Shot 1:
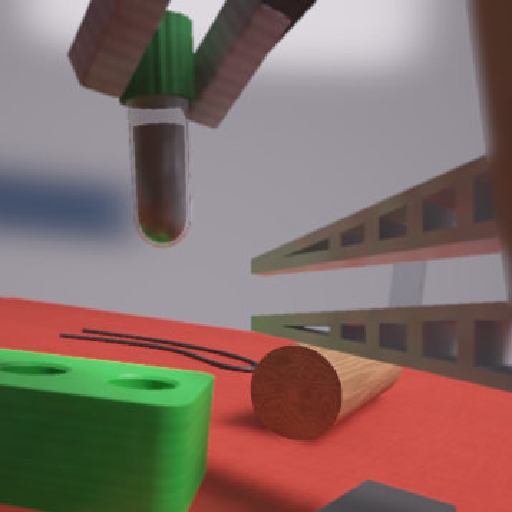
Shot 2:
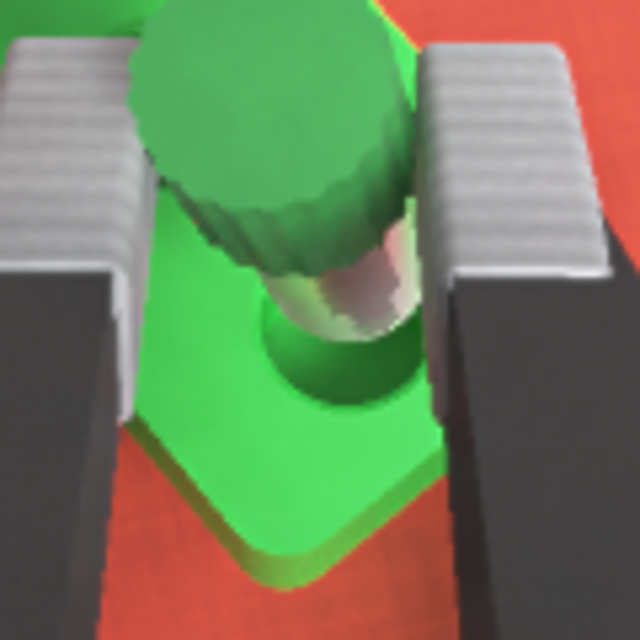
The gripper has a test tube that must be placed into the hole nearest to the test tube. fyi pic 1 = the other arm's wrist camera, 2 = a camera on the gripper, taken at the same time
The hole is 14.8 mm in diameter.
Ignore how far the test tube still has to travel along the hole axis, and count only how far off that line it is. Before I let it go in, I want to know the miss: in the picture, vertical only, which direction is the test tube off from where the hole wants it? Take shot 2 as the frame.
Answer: Down
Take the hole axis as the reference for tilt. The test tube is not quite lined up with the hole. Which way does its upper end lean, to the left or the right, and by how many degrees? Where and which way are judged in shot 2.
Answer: To the left, 9.2°
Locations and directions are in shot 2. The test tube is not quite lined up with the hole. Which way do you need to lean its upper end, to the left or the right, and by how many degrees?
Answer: To the right, 9.2°
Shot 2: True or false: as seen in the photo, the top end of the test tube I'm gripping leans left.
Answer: True
